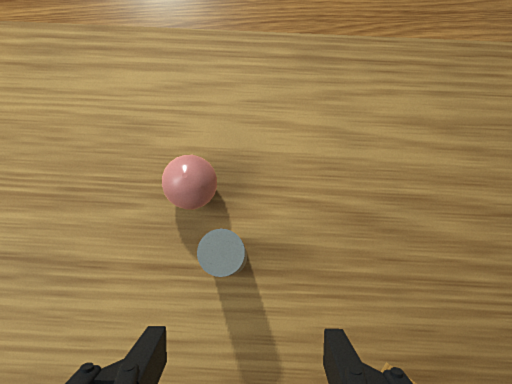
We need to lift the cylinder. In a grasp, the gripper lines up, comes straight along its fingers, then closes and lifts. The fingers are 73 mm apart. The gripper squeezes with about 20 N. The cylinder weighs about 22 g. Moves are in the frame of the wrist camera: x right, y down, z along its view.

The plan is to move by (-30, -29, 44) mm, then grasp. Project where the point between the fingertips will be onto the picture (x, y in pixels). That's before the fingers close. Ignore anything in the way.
(195, 264)

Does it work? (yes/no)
yes

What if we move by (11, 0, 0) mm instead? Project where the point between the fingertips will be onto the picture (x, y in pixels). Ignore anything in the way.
(267, 346)

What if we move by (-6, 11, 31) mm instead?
(234, 343)

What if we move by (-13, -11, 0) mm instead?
(216, 322)

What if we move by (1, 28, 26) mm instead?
(247, 378)
